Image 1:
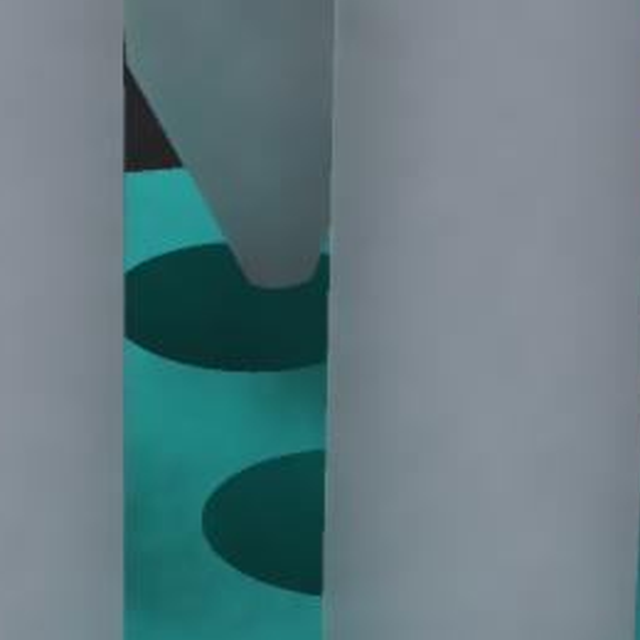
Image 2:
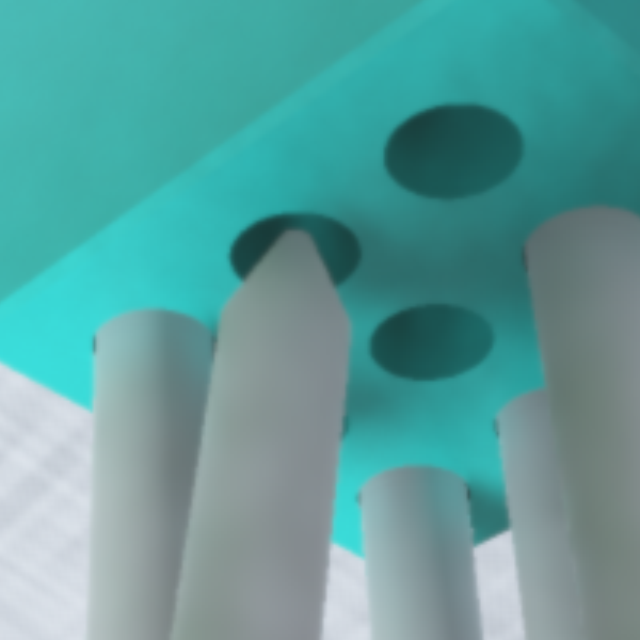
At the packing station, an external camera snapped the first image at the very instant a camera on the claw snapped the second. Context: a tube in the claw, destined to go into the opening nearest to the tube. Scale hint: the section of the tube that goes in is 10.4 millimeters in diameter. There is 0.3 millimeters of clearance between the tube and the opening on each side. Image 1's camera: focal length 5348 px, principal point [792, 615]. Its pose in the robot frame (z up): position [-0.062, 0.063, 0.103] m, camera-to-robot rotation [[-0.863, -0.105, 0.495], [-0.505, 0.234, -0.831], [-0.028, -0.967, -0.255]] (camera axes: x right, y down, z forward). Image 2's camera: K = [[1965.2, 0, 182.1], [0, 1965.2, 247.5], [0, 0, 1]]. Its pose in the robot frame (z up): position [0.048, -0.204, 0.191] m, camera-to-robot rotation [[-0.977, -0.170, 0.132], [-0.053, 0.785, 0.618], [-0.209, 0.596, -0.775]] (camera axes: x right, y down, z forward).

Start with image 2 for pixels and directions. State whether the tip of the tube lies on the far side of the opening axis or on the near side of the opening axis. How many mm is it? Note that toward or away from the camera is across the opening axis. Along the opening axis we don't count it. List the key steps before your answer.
Image 2: leading end at [296, 240], opening at [295, 255]
Image 1: leading end at [280, 275], opening at [248, 305]
Let g be the gap along the axis, d the offset away from image 2's camera, and s the offset to the right in image 2
s ≈ 0.1 mm
In image 2 it looks -1.3 mm out along the axis: 0.76 g + 0.65 d = -1.3
In image 1 it looks 1.2 mm out along the axis: 0.89 g - 0.41 d - 0.23 s = 1.2
Solving: g = 0.3 mm, d = -2.3 mm
Final answer: Near side, 2.3 mm

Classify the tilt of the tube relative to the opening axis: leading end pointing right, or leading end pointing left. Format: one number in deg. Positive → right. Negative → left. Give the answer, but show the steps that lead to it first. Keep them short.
Leading end at [296, 240]
30 mm back along its center line: [258, 544]
If it were straight, that would be at [312, 554]
The difference has a component of 53.4 px left
At about 13.89 px/mm, that's 53.4 / 13.89 = 3.8 mm
Its tail end leans asin(3.8 / 30) = 7° that way, so its leading end points right
Final answer: +7

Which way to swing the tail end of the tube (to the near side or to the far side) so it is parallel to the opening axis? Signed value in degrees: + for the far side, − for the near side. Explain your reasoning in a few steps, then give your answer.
If it were straight, the tube would be seen about 49° from end-on
It's seen about 47° from end-on
Its tail end leans 49 - 47 = 2° to the near side, so its leading end points to the far side
Final answer: +2
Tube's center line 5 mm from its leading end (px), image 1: [270, 156]
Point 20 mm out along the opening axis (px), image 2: [305, 454]
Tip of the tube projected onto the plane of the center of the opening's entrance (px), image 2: [296, 237]
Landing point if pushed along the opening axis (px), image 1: [280, 282]

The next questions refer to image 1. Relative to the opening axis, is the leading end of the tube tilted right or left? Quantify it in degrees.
Right, 5°

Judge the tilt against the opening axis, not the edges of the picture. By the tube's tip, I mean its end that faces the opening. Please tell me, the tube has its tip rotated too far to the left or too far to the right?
Too far to the right.
